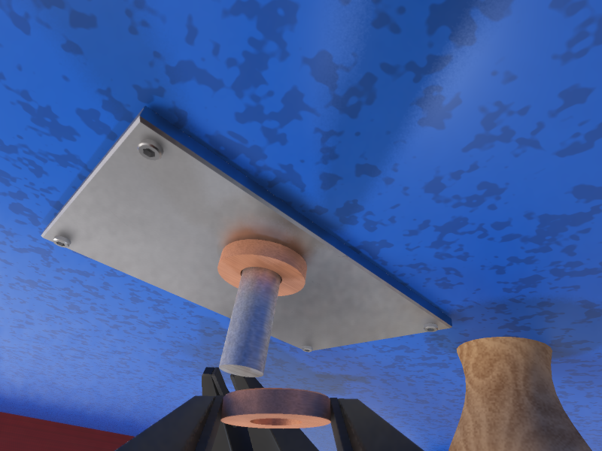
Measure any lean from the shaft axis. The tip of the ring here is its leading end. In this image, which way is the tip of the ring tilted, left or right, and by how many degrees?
Left, 7 degrees

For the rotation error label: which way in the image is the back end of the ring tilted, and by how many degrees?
Right, 7°

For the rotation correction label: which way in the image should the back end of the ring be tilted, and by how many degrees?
Left, 7°

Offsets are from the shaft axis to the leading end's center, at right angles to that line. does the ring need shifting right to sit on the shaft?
no

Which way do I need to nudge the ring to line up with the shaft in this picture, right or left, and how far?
Left, 10 mm
